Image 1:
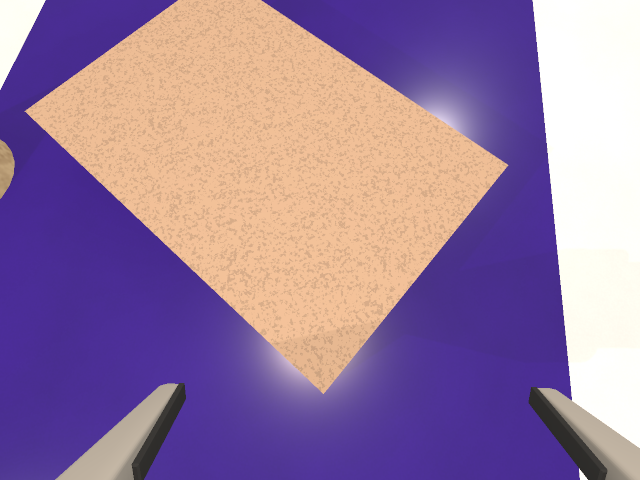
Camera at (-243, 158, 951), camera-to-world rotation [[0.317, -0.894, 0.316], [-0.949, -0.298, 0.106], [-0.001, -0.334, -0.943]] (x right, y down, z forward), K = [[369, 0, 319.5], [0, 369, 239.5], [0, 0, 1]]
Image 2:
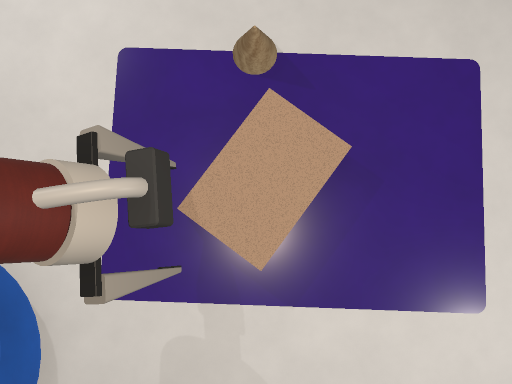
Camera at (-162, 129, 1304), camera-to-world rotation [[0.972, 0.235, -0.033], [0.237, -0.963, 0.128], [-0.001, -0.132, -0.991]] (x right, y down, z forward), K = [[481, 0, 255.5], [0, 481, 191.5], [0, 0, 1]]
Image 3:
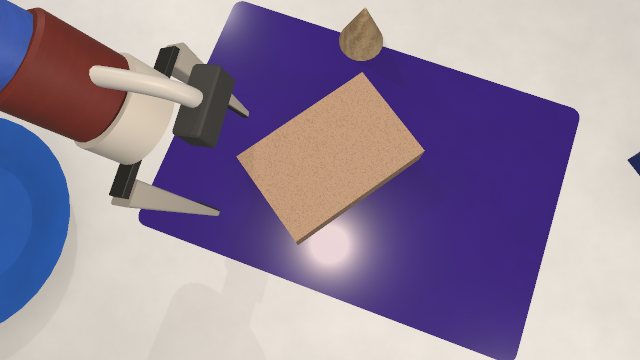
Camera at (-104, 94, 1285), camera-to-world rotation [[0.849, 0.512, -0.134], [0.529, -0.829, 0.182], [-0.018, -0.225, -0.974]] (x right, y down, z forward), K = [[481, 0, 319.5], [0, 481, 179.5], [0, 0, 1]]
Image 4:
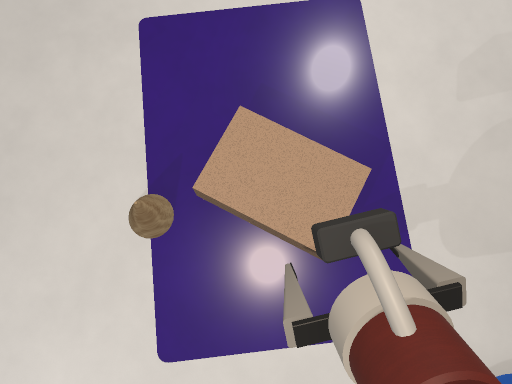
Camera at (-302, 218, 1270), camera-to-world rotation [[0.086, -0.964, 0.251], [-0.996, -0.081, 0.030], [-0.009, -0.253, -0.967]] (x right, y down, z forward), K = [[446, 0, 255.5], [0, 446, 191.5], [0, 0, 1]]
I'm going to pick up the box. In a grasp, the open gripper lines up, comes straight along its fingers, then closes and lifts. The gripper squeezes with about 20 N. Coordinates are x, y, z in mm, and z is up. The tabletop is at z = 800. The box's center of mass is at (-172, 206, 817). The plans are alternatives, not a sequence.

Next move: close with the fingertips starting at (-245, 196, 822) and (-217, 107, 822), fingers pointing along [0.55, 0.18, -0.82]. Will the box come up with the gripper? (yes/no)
no

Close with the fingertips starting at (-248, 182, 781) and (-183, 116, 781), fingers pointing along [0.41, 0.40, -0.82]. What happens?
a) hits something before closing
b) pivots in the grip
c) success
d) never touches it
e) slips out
a
